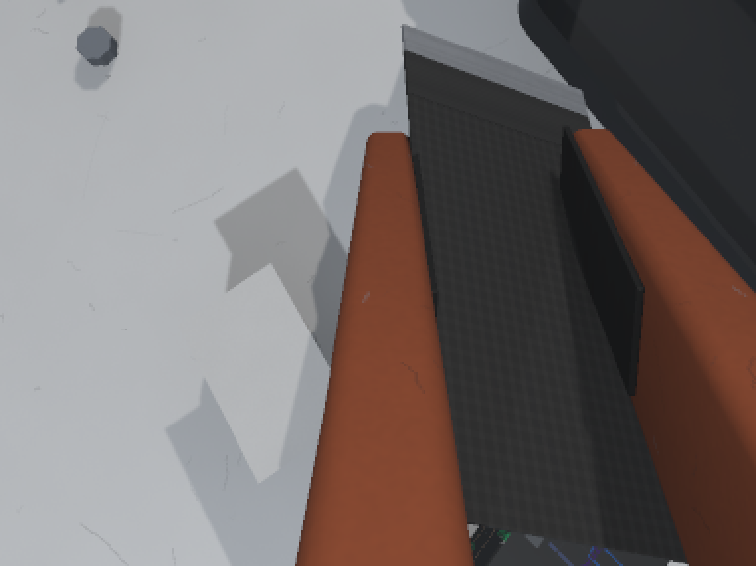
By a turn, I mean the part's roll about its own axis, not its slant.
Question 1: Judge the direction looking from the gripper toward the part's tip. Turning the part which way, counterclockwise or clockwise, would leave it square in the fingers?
Counterclockwise
